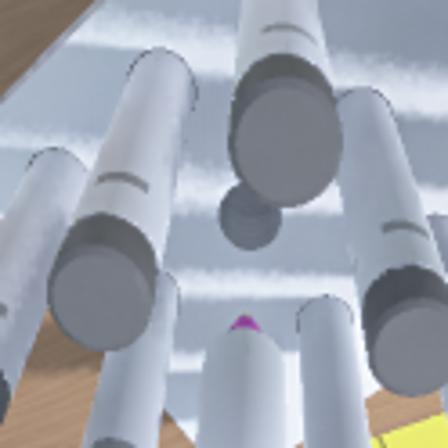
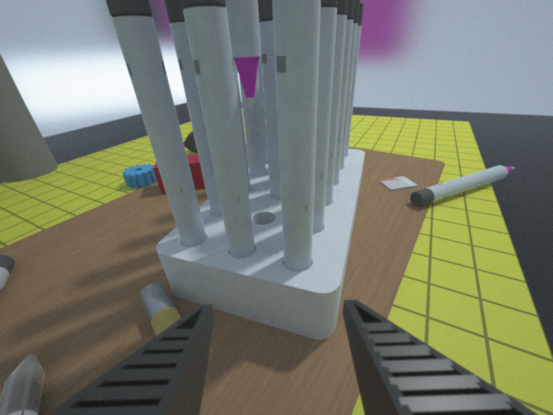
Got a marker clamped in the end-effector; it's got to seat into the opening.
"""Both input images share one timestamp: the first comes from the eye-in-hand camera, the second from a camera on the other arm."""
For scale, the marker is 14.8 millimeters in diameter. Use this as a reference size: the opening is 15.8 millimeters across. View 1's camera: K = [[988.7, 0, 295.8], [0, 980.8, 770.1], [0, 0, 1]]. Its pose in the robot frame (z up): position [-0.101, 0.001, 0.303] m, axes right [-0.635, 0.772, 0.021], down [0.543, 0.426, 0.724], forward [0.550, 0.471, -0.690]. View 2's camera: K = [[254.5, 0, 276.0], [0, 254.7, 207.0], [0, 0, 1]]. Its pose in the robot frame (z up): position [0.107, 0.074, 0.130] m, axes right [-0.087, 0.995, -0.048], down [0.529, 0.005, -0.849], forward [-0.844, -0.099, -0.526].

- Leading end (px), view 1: (245, 314)
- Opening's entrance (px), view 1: (250, 216)
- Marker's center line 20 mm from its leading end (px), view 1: (244, 358)
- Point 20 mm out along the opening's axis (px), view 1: (249, 245)
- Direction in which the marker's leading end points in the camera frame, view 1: [-0.02, -0.72, 0.69]
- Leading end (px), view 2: (251, 109)
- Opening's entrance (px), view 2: (263, 218)
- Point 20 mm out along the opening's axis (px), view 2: (261, 191)
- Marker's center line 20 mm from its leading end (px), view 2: (247, 67)
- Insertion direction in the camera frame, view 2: [0.05, 0.85, 0.53]
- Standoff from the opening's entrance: 69.2 mm
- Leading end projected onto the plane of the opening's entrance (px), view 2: (261, 215)
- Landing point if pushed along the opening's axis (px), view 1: (249, 202)
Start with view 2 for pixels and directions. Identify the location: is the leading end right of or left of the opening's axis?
Left
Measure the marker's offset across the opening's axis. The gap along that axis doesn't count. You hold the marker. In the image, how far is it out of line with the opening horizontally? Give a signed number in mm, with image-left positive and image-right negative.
+1.6 mm
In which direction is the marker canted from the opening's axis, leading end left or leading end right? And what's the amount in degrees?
0 degrees
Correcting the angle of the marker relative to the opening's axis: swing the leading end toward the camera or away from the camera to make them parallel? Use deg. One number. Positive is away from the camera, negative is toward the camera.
0
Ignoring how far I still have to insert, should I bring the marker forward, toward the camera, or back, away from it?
I should bring it forward.
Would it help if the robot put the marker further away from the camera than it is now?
No
